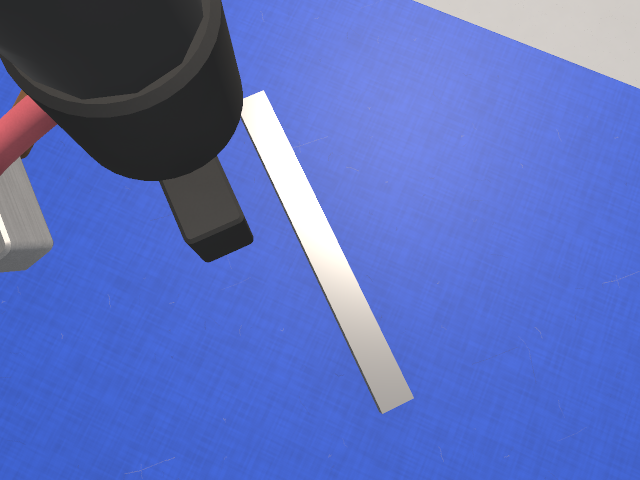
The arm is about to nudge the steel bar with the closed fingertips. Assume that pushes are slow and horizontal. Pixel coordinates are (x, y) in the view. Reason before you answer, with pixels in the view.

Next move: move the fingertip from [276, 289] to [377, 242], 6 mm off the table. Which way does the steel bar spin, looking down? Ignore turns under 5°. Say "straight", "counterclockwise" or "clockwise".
Center of mass: [318, 243]
Looking along the push, its line passes 15 mm right of the center of mass.
Pushing on the right turns it counterclockwise.
Answer: counterclockwise
